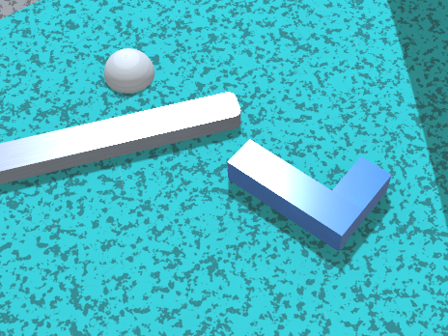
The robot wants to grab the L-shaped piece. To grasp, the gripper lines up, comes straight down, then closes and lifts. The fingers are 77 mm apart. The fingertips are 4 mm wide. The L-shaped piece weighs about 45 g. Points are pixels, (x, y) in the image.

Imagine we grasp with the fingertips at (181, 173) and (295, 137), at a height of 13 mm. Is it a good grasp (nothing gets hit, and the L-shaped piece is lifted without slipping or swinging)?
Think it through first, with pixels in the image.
Way in: clear.
The fingers overlap it by 6 mm from their tips.
They meet a corner or a slope.
That's too steep for friction to hold.
Answer: No.
